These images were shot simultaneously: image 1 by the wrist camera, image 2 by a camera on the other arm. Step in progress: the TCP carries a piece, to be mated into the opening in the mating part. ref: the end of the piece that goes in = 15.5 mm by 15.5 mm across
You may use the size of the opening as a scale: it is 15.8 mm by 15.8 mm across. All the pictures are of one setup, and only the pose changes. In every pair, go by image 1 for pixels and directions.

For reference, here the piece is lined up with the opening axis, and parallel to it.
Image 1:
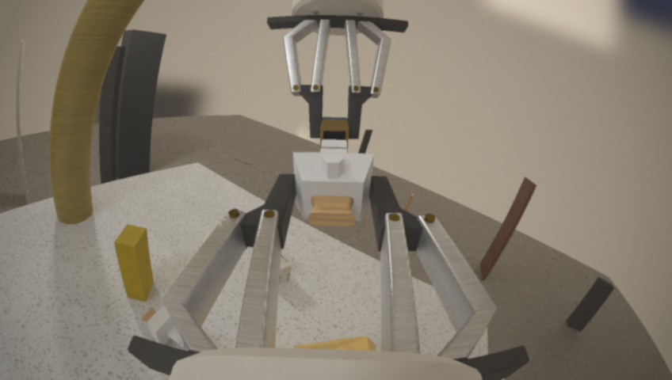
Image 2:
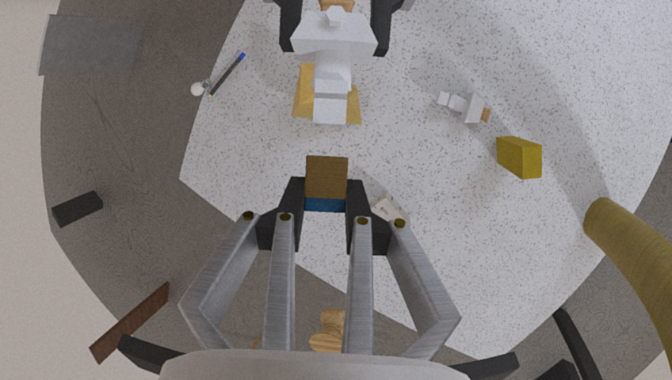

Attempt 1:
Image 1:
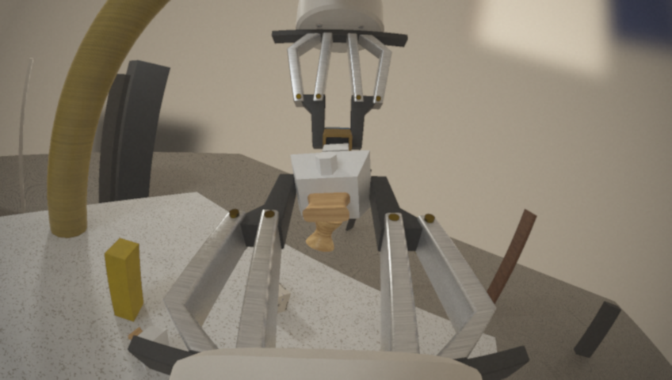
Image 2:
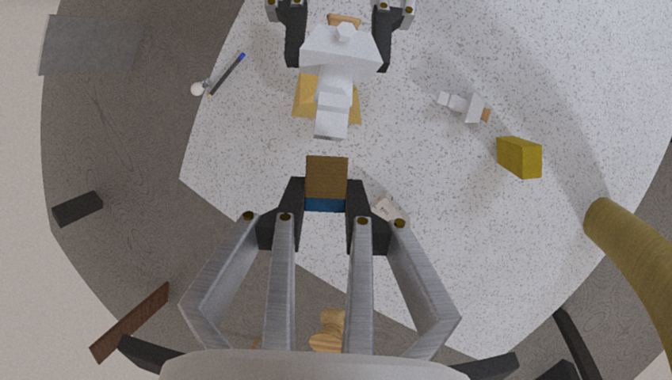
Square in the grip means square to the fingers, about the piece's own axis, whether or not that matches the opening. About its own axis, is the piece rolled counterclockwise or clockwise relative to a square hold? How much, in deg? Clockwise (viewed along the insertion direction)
counterclockwise, 6 degrees
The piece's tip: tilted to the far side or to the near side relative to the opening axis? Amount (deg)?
near side, 4 degrees
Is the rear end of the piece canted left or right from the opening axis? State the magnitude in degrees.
left, 4 degrees
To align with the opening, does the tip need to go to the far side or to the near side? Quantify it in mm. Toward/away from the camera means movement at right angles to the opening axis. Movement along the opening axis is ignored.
near side, 2.2 mm
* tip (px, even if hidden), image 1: (337, 155)
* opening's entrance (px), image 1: (337, 148)
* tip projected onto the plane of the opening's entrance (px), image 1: (337, 151)
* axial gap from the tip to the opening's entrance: 9.1 mm

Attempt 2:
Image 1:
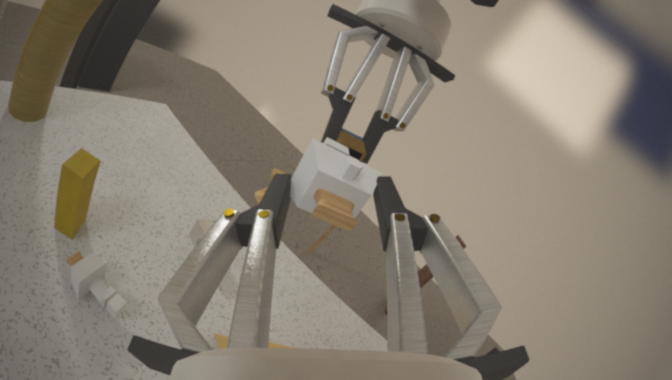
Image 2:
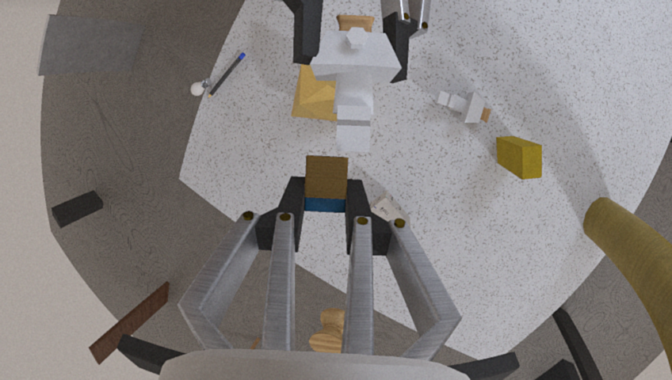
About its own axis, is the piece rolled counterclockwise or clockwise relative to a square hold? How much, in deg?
clockwise, 28 degrees
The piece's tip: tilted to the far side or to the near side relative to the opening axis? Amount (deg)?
far side, 1 degree
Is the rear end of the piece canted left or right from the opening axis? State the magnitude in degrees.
right, 2 degrees
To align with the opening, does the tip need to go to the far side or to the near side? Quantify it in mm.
far side, 6.6 mm
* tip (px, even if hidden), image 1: (331, 151)
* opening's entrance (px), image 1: (347, 158)
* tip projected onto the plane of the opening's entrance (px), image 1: (331, 149)
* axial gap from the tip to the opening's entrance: 3.2 mm
